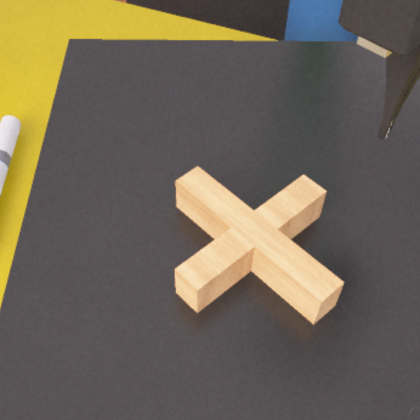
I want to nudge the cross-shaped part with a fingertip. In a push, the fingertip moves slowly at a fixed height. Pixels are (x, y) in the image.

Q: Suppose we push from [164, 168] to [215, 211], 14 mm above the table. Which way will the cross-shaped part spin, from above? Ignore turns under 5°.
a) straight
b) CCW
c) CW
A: a
